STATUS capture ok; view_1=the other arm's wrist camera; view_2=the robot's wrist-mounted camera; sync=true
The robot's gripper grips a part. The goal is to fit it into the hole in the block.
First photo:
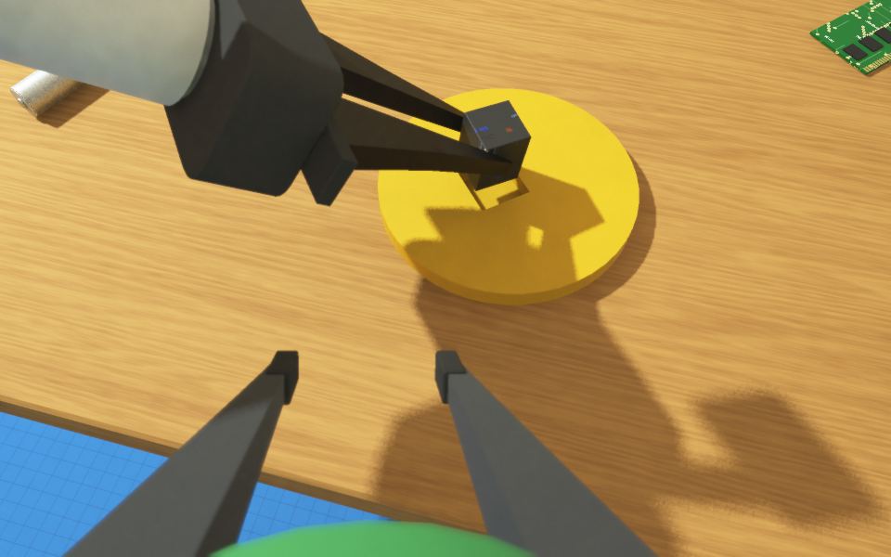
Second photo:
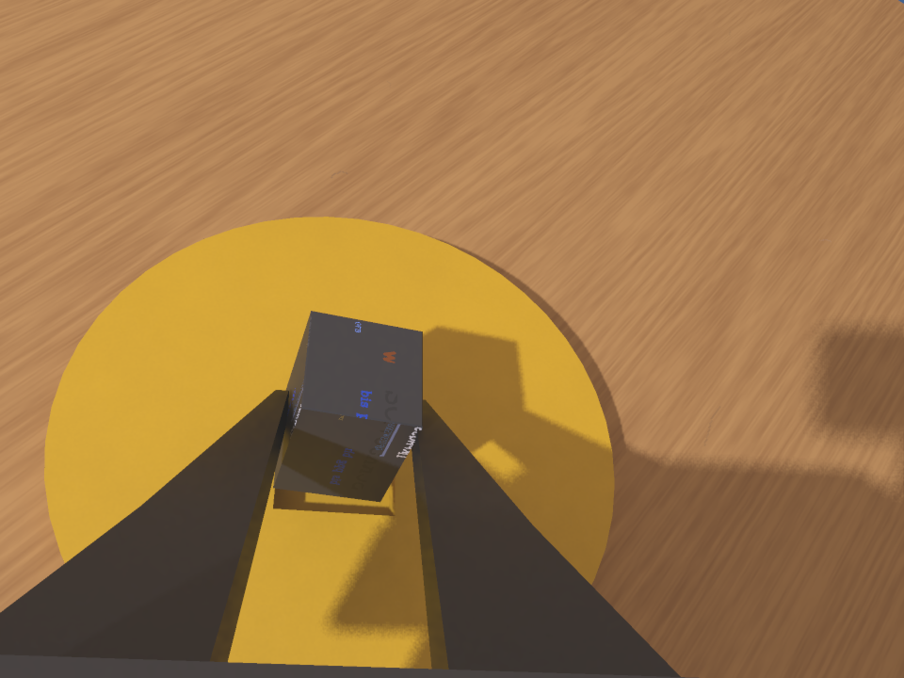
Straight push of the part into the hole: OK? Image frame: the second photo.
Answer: Not yet. Tilt the part's top 5.2° to the left and 4.8° nearer to the camera, pivoting on its bottom. Move the part 2 mm to the right and 4 mm further from the camera. Then slide it straight in.
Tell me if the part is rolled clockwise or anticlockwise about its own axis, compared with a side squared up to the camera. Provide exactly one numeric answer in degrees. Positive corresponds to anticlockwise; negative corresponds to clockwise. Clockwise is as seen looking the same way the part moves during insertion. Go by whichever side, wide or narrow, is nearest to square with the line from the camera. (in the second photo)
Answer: 16.4
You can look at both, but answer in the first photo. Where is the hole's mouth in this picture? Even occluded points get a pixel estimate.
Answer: x=493, y=182
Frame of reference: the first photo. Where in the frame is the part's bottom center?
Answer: x=486, y=166
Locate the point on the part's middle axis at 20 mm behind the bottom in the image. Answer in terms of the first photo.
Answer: x=493, y=140
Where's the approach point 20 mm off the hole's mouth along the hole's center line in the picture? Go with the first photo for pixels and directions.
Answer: x=496, y=155
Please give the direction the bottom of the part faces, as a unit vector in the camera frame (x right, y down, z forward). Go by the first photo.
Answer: [-0.11, 0.45, 0.89]
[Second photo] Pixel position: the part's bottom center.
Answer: x=330, y=448
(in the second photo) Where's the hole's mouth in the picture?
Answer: x=337, y=457
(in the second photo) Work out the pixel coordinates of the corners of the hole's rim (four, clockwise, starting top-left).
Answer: x=282, y=401, x=396, y=410, x=394, y=516, x=272, y=508
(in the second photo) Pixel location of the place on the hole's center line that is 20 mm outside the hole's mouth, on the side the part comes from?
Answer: x=348, y=415
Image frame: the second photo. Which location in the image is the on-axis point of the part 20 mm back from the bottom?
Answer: x=352, y=398
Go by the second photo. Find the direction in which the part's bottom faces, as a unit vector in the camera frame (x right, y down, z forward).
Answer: [-0.31, 0.59, 0.75]
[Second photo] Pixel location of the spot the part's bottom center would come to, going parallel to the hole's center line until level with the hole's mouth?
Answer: x=325, y=469
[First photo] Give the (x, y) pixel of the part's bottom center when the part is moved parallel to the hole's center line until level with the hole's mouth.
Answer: x=485, y=180
